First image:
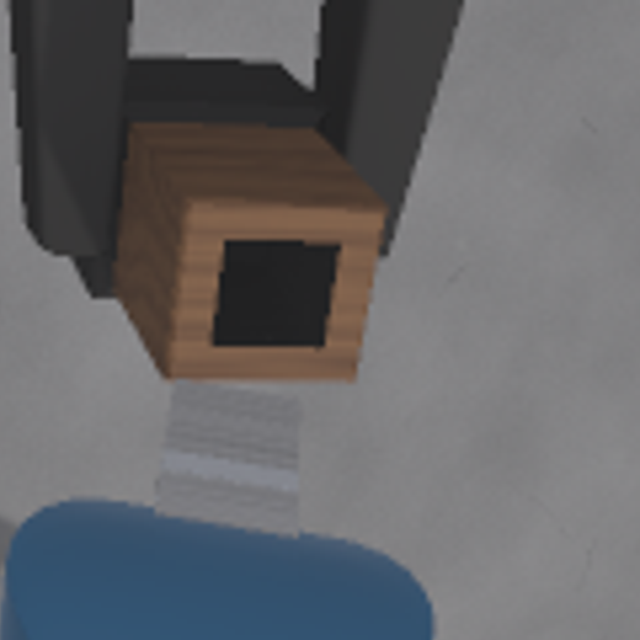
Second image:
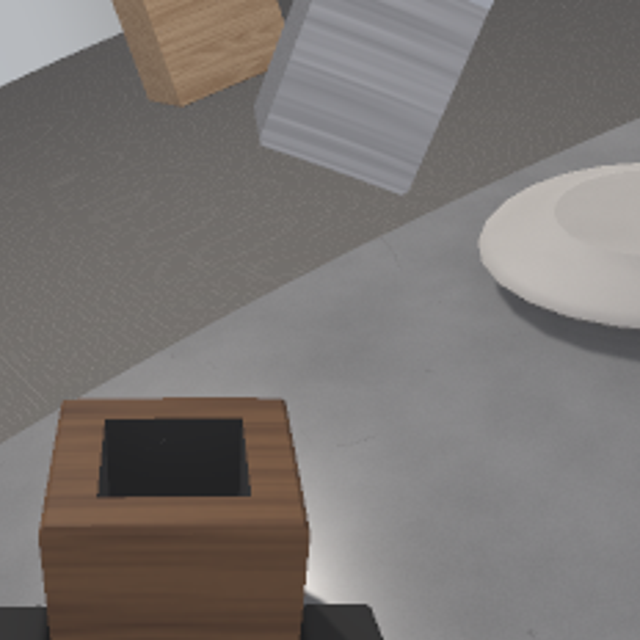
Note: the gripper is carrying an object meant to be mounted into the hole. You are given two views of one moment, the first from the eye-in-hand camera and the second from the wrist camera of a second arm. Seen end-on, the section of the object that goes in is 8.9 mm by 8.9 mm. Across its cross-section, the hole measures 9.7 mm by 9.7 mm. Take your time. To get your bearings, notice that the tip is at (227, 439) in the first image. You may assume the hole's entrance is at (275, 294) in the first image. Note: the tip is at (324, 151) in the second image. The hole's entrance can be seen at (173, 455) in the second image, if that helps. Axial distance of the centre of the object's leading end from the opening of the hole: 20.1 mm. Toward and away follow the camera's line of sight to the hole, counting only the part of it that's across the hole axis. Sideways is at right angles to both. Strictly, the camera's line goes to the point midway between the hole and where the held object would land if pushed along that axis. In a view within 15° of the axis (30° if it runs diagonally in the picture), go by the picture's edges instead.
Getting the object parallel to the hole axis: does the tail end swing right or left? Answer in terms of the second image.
Left

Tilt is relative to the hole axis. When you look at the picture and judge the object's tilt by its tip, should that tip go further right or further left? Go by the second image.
The tip should go further right.

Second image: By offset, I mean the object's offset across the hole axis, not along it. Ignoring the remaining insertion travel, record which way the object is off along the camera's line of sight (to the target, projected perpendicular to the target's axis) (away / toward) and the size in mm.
Away, 4 mm

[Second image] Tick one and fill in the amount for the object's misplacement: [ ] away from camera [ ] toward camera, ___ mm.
Away from camera, 4 mm

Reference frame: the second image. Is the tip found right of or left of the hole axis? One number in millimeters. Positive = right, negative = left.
9

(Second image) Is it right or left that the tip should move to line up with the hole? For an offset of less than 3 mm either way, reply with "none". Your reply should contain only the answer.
Left

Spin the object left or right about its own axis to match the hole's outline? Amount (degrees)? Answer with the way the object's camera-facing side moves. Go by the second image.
Right, 2°
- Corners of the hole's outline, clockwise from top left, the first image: (224, 238), (341, 242), (323, 348), (210, 346)
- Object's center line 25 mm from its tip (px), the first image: (211, 618)
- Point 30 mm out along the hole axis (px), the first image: (398, 469)
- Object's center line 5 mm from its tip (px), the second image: (354, 77)
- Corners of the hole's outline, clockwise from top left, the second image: (104, 419), (242, 418), (251, 496), (96, 497)
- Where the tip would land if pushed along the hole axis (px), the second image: (304, 432)
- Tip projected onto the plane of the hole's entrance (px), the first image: (161, 325)
